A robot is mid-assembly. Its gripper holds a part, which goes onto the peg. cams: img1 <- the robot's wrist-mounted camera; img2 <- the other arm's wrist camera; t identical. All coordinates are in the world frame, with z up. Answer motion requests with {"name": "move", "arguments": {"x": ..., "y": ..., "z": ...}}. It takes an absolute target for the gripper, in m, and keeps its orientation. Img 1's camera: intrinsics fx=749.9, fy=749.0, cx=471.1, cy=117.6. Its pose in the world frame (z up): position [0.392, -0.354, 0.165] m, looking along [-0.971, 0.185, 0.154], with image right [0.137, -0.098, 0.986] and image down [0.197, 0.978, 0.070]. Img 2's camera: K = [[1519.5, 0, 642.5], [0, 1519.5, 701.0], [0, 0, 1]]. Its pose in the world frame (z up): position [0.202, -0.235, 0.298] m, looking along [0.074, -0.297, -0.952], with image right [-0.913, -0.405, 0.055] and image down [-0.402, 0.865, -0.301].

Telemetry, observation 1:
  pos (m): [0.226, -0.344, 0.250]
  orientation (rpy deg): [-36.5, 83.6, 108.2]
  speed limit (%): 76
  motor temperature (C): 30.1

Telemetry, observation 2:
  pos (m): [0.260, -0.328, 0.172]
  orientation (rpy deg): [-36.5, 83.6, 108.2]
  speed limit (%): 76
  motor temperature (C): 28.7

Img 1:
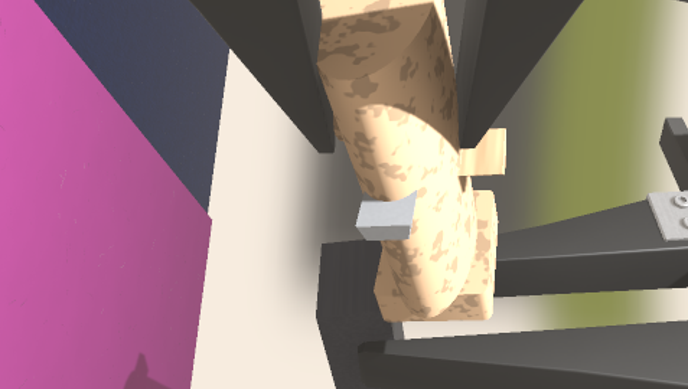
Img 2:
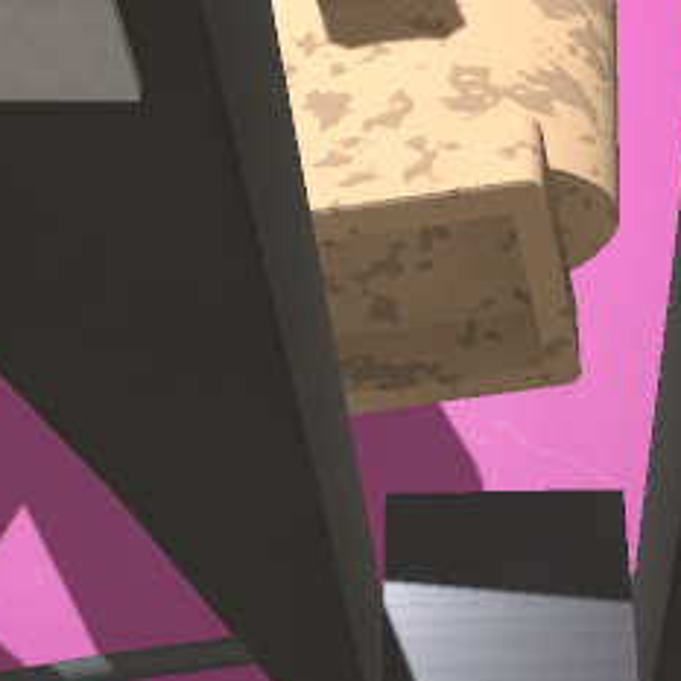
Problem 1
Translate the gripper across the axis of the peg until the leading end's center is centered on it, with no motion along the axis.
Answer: {"name": "move", "arguments": {"x": 0.251, "y": -0.328, "z": 0.152}}
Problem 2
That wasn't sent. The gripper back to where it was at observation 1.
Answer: {"name": "move", "arguments": {"x": 0.226, "y": -0.344, "z": 0.250}}
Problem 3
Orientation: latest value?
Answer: [-36.5, 83.6, 108.2]
